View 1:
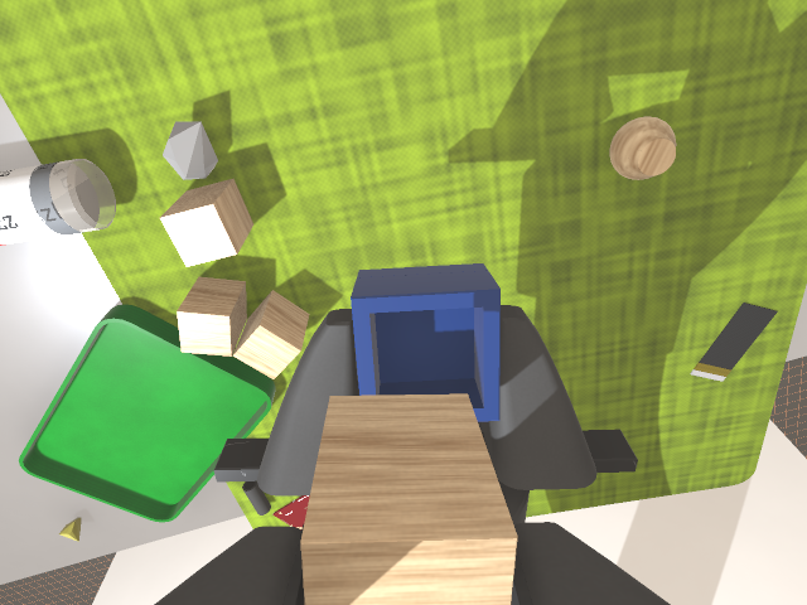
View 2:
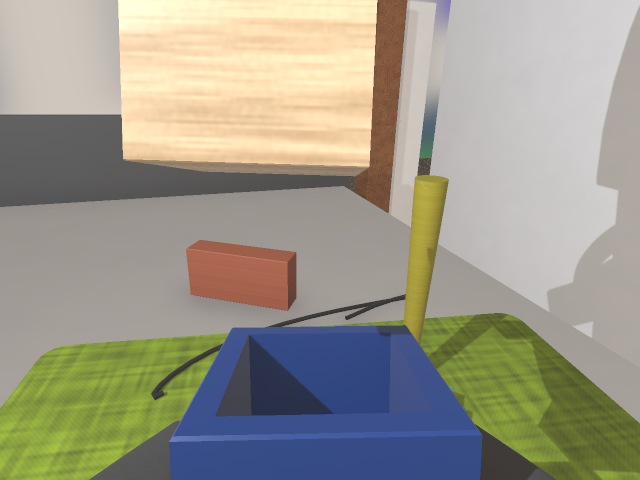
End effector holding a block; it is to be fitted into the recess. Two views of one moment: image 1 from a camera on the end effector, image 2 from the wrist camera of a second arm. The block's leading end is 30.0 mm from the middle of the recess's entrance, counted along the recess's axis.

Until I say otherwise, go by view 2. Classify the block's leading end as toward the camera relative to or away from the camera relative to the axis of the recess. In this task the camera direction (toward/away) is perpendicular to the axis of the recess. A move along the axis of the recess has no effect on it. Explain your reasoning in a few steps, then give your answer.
View 2: leading end at (266, 170), recess at (322, 365)
View 1: leading end at (398, 453), recess at (428, 362)
Let g be the gap along the axis, d the offset away from view 2's camera, and s the offset to the right in view 2
s ≈ -7.7 mm
In view 2 it looks 25.0 mm out along the axis: 0.9 g + 0.43 d + 0.03 s = 25.0
In view 1 it looks 16.7 mm out along the axis: 0.42 g - 0.91 d + 0.03 s = 16.7
Solving: g = 30.3 mm, d = -4.6 mm
Final answer: toward
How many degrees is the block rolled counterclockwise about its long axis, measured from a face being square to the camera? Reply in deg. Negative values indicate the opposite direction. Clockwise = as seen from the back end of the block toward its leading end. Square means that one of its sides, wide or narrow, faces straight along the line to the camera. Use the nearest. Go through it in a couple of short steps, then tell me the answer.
Across its leading end, its midline runs from (172, 167) to (361, 173)
Square to the camera, that would run from (167, 166) to (358, 173)
So it's rolled about 10° clockwise
Final answer: -10
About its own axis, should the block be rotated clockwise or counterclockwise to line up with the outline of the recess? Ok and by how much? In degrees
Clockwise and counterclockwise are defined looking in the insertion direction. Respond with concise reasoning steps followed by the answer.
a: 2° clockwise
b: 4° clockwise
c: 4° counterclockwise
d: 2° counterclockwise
Across its leading end, its midline runs from (172, 167) to (361, 173)
Matched to the recess, that would run from (170, 167) to (360, 173)
So it's rolled about 4° clockwise
Final answer: c
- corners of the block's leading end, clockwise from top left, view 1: (330, 395), (467, 393), (461, 507), (334, 510)
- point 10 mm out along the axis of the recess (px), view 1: (430, 380)
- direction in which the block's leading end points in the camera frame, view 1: [-0.04, -0.30, 0.95]
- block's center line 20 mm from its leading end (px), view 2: (268, 11)
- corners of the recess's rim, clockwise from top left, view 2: (248, 334), (390, 332), (434, 412), (214, 416)
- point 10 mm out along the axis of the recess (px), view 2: (321, 303)
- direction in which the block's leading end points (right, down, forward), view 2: [-0.03, 0.99, 0.13]
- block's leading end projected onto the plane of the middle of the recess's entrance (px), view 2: (271, 381)
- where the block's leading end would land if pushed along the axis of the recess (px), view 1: (399, 381)
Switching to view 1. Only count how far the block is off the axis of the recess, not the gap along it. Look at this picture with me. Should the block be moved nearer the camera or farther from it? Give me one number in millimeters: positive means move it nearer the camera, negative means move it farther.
+4.9 mm
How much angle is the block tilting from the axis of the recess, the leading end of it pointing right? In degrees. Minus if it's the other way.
-2
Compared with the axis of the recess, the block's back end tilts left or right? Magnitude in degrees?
right, 2°
